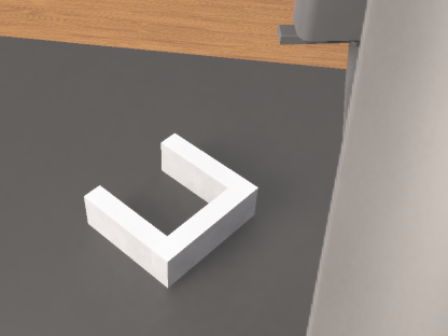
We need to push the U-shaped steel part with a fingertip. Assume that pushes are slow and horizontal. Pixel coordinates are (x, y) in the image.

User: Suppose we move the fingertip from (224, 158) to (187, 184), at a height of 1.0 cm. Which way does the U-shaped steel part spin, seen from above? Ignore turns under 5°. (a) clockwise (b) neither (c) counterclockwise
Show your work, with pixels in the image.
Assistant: In the image, it goes mostly left.
The center of mass is at (180, 212). Projected to the push's height, it's at (180, 218).
The push's line passes above the center of mass.
Pushing left, above the center of mass, turns it counterclockwise.
Answer: c
